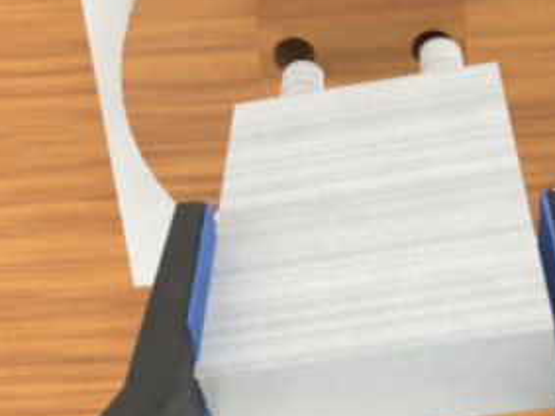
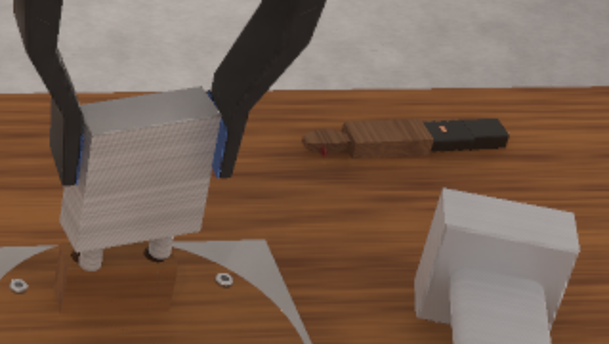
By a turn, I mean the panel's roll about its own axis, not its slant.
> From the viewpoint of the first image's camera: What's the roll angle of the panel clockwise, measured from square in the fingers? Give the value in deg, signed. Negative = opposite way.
-9
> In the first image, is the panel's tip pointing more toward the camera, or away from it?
Away
